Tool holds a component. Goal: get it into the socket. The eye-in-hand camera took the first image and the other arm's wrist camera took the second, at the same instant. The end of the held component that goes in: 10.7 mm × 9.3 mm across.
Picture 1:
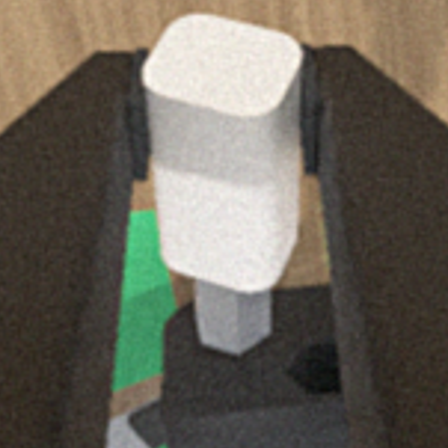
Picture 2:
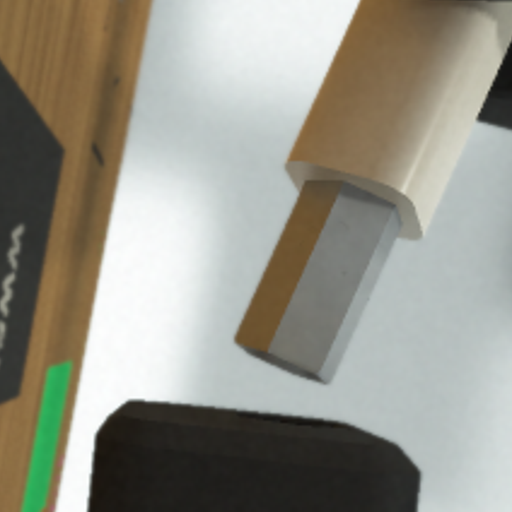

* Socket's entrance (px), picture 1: [330, 363]
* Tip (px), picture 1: [233, 322]
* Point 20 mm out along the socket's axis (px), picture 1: [318, 241]
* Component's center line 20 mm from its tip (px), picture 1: [229, 230]
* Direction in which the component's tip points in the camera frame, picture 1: [0.00, 0.67, 0.74]
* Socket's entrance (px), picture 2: [289, 419]
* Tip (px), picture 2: [280, 364]
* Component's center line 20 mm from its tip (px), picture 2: [362, 183]
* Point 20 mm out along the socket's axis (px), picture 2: [308, 244]
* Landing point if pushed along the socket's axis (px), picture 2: [274, 426]
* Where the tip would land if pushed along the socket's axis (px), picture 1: [238, 359]
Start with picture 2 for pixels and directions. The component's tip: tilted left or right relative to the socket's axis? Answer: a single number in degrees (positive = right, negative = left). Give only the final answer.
-18
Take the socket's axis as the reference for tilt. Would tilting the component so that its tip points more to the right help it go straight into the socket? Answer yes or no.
yes
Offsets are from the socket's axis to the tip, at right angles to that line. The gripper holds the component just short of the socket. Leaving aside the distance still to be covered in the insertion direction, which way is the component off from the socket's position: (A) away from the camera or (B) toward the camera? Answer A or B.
B
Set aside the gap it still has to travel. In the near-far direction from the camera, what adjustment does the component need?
Move it farther from the camera.
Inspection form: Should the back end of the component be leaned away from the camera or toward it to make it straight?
The back end should be leaned 7° toward the camera.
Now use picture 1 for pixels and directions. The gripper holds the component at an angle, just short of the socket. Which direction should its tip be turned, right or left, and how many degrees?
Right, 4 degrees
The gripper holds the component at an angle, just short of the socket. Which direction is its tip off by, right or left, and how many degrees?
Left, 4 degrees
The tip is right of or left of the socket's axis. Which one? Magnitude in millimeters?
12.4 mm left
